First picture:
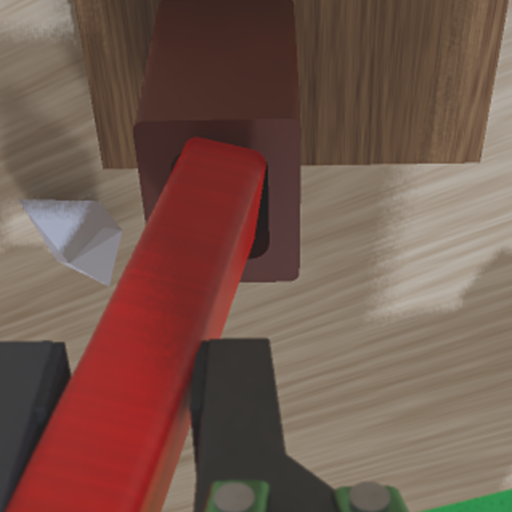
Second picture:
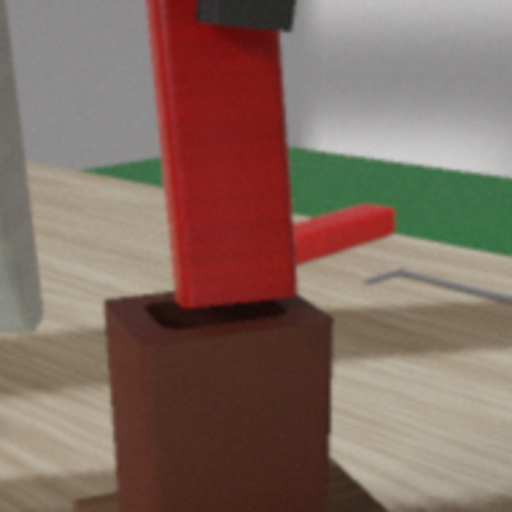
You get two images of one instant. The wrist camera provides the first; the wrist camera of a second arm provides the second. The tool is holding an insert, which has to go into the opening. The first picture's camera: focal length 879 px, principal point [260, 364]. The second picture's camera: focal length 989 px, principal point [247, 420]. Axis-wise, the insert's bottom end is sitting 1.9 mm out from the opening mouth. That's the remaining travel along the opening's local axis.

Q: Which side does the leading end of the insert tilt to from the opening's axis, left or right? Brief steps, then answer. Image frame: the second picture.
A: Leading end at [235, 297]
30 mm back along its center line: [222, 137]
If it were straight, that would be at [232, 138]
The difference has a component of 10.7 px left
At about 5.43 px/mm, that's 10.7 / 5.43 = 2.0 mm
Its rear end leans asin(2.0 / 30) = 4° that way, so its leading end points right
Answer: Right
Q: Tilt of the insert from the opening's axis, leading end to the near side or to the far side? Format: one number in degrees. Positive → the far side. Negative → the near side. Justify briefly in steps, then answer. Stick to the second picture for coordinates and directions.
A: If it were straight, the insert would be seen about 73° from end-on
It's seen about 84° from end-on
Its rear end leans 84 - 73 = 11° to the far side, so its leading end points to the near side
Answer: -11
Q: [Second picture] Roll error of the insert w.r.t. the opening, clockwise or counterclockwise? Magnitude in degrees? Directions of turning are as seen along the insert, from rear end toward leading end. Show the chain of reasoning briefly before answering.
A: Across its leading end, its midline runs from [178, 303] to [291, 291]
Matched to the opening, that would run from [180, 304] to [288, 291]
So it's rolled about 9° clockwise
Answer: 9° clockwise
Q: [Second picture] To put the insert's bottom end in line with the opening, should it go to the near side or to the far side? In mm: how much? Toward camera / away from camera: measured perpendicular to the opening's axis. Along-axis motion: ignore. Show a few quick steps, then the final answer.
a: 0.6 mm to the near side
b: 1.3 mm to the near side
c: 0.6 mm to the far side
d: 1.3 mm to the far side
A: The second picture: leading end at [235, 297], opening at [215, 309]
The first picture: leading end at [220, 194], opening at [221, 207]
Let g be the gap along the axis, d the offset away from the second picture's camera, and s the offset to the right in the second picture
s ≈ 4.1 mm
In the second picture it looks 2.2 mm out along the axis: 0.95 g + 0.3 d = 2.2
In the first picture it looks -0.3 mm across the axis (right is positive): -0.97 d + 0.24 s = -0.3
Solving: g = 1.9 mm, d = 1.3 mm
Answer: b
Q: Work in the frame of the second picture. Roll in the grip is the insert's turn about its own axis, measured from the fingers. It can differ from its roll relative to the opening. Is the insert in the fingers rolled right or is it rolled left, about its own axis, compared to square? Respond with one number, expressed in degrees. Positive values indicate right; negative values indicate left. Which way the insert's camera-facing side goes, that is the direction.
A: -9
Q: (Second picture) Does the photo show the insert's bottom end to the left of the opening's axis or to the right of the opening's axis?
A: Right
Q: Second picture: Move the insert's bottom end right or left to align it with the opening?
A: Left
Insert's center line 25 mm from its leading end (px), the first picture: [187, 277]
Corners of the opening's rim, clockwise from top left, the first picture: [168, 150], [267, 149], [269, 258], [180, 260]
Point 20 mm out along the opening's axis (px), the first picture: [217, 272]
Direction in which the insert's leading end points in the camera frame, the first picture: [0.20, -0.70, 0.69]
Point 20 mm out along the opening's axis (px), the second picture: [212, 205]
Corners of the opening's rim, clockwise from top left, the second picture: [138, 304], [258, 289], [294, 314], [165, 332]
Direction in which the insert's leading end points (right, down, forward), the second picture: [0.08, 0.97, 0.23]
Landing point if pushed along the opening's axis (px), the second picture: [235, 306]
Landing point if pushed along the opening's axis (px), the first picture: [221, 189]
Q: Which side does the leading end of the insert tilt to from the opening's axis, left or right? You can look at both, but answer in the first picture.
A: Right
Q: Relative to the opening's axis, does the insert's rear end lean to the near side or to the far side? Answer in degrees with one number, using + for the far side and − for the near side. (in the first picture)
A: 1
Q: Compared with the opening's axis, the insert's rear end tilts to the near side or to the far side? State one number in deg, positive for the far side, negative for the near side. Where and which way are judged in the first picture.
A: 1
